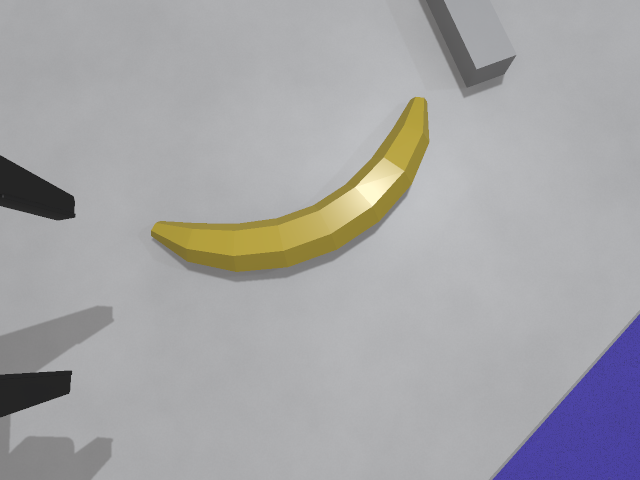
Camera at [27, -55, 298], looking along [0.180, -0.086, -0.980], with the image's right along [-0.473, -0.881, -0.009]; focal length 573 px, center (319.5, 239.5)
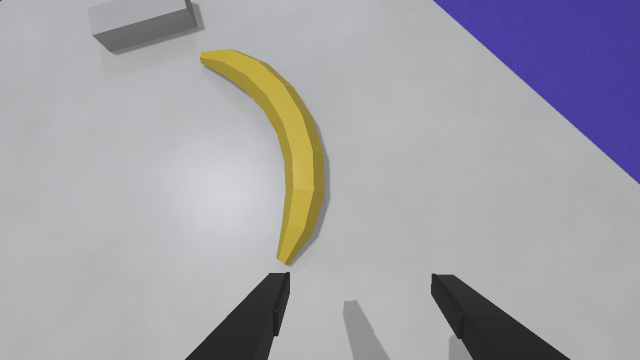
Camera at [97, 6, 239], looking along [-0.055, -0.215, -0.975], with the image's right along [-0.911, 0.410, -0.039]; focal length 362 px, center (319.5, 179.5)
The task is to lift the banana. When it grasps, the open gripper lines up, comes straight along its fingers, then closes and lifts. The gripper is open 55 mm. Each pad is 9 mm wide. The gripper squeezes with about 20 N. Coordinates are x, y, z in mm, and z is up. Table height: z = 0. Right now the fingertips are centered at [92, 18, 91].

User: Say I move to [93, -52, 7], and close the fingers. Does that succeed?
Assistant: Yes.

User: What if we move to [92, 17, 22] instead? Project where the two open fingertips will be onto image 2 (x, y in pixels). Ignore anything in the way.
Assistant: [304, 275] and [399, 275]

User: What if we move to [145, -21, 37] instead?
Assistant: [186, 251] and [285, 251]

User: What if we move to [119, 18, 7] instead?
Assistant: [265, 293] and [354, 294]

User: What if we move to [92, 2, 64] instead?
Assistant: [284, 248] and [400, 248]

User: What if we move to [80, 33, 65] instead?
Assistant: [333, 300] and [455, 302]

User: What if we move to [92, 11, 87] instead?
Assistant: [284, 265] and [419, 266]

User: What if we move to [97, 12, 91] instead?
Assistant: [272, 274] and [411, 275]

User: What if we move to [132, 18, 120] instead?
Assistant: [161, 342] and [337, 344]
